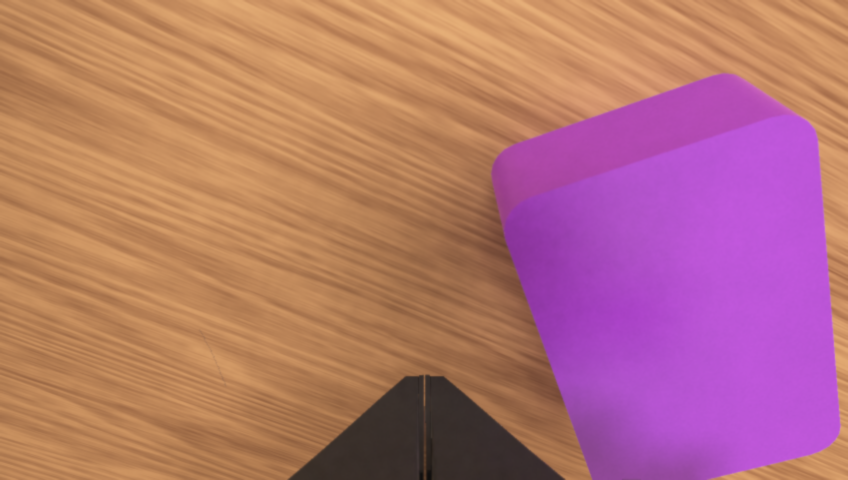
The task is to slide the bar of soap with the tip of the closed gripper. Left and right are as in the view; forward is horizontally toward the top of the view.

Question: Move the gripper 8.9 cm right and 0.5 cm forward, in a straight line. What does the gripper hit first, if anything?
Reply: The bar of soap

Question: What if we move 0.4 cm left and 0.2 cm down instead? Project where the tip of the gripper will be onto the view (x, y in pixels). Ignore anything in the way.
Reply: (407, 378)

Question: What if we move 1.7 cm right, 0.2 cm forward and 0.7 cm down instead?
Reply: (493, 357)
